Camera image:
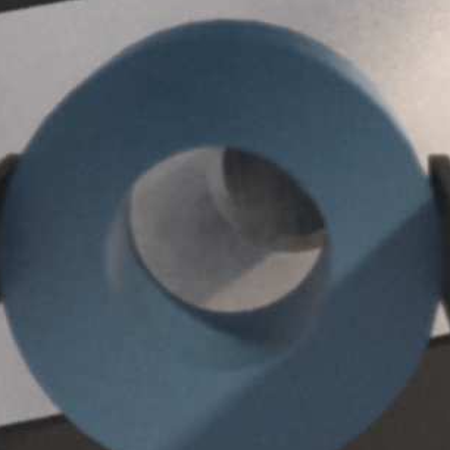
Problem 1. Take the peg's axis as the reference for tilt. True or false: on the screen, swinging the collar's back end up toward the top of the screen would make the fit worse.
False
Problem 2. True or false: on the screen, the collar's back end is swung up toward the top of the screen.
False
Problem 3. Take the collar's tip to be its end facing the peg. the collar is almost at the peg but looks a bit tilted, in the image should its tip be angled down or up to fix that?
its tip should be angled down.
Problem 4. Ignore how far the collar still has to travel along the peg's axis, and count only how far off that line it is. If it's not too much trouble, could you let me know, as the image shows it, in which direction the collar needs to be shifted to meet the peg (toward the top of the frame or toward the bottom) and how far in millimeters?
Toward the top of the frame, 5.6 mm
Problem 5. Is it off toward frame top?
No
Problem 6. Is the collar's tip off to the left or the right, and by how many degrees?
The right, 2°
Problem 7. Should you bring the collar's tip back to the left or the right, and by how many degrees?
The left, 2°
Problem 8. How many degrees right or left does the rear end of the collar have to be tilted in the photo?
2° right.
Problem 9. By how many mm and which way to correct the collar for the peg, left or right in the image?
7.3 mm right
